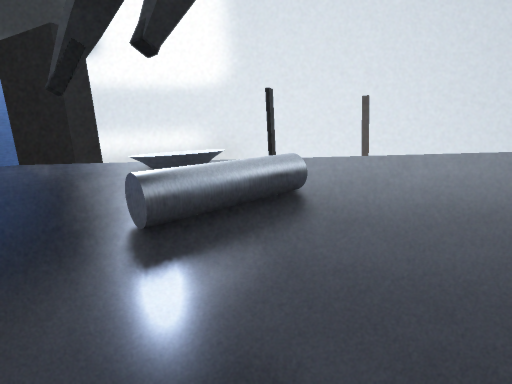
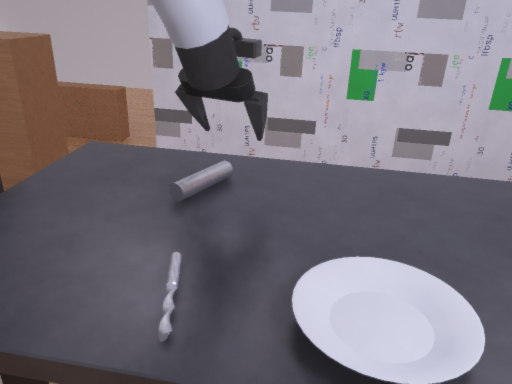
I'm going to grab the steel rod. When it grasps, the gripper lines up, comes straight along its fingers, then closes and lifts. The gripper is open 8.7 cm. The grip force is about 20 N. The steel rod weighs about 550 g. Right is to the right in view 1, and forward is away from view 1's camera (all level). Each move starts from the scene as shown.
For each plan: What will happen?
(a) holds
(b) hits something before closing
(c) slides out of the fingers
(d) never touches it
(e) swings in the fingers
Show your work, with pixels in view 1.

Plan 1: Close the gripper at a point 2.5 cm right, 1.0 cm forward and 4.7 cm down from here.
Open fingertips: (123, 172) and (225, 180)
Their height above the table: 2.5 cm
Way in: clear.
The fingers overlap it by 0.5 cm from their tips.
They meet a corner or a slope.
That's too steep for friction to hold.
Answer: c

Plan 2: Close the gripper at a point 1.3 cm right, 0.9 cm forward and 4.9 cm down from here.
Open fingertips: (104, 177) and (197, 187)
Their height above the table: 2.3 cm
Way in: clear.
The fingers overlap it by 0.7 cm from their tips.
They meet a corner or a slope.
That's too steep for friction to hold.
Answer: c

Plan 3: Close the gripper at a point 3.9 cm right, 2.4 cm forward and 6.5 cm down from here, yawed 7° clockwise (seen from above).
Open fingertips: (166, 194) and (254, 215)
Their height above the table: 0.6 cm
Way in: clear.
The fingers overlap it by 2.6 cm from their tips.
Width at the pads: 2.7 cm
Once gripped, the pads press on it head-on.
Weight: about 550 g
Center of mass: (231, 183)
The pads can hold that.
Answer: a
